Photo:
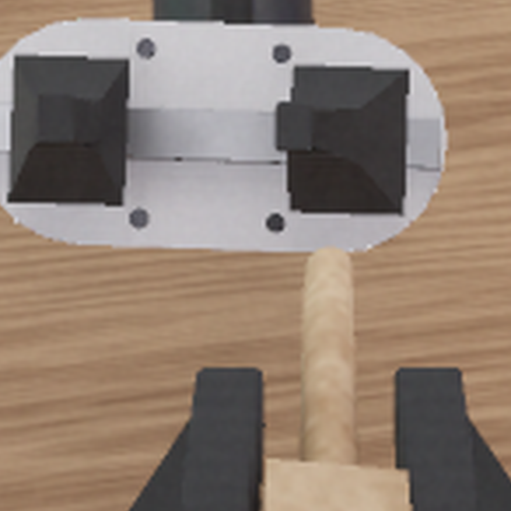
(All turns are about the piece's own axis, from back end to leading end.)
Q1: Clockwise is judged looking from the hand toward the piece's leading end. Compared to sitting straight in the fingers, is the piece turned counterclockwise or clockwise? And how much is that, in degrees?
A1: 7° clockwise
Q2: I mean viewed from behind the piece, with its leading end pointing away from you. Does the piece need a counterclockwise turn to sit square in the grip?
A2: Yes
